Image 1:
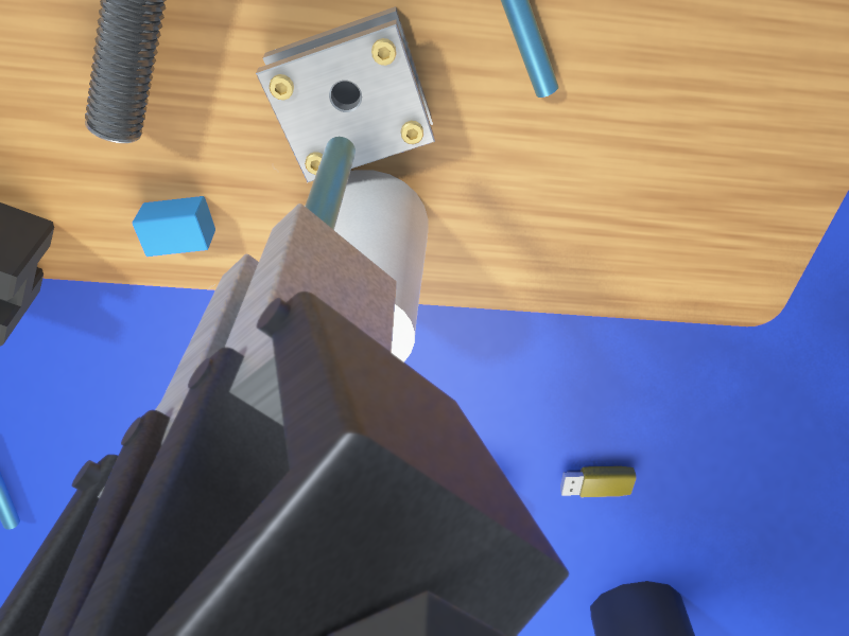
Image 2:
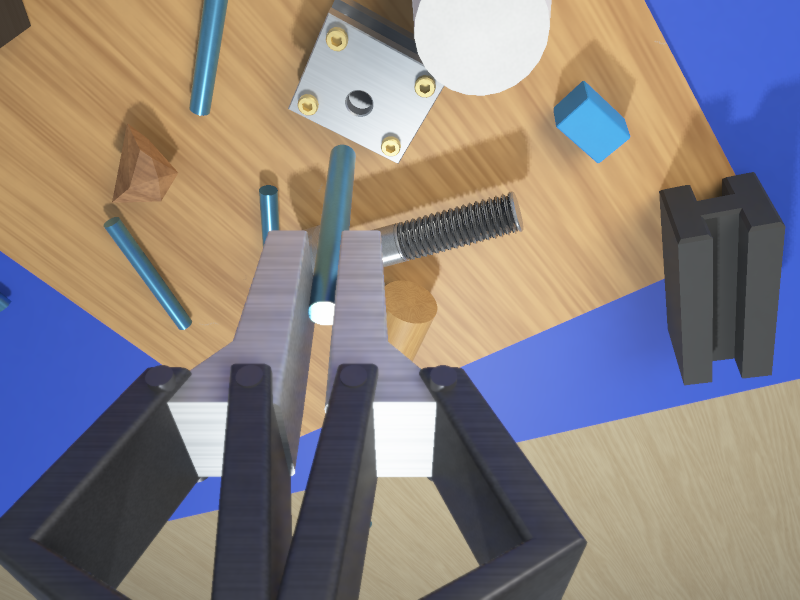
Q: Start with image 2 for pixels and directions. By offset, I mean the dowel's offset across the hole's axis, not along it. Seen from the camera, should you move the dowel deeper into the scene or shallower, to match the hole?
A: Deeper
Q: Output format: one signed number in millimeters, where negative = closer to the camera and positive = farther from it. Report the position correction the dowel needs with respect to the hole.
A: 0.9
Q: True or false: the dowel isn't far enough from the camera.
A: True
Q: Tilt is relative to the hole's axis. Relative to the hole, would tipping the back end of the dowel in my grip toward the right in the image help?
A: No
